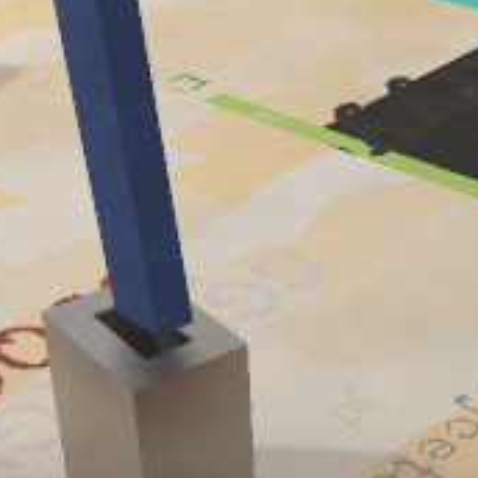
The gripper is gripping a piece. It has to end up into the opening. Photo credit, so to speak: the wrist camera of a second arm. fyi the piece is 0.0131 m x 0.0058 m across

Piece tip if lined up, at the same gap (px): [139, 303]
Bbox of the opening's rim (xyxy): [93, 297, 191, 358]
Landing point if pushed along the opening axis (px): [155, 340]
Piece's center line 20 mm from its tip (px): [128, 181]

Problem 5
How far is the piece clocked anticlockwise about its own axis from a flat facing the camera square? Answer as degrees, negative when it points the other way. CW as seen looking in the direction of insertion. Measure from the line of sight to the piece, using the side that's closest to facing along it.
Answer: +24

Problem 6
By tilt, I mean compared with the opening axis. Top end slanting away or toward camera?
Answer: away

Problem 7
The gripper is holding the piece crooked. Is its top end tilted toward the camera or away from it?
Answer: away
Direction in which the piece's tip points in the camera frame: [0.13, 0.88, 0.46]
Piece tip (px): [153, 316]
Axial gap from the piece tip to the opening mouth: 4 mm

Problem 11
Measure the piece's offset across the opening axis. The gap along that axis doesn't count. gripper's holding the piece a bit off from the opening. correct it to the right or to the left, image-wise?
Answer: to the left

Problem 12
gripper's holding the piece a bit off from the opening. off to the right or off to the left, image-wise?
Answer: to the right

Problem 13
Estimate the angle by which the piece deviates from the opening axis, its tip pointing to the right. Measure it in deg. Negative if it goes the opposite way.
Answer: +4
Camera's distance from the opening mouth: 20.7 cm

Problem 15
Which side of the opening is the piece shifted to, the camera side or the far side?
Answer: The camera side, 4 mm.

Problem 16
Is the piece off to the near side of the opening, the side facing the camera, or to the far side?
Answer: near
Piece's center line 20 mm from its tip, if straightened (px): [141, 189]
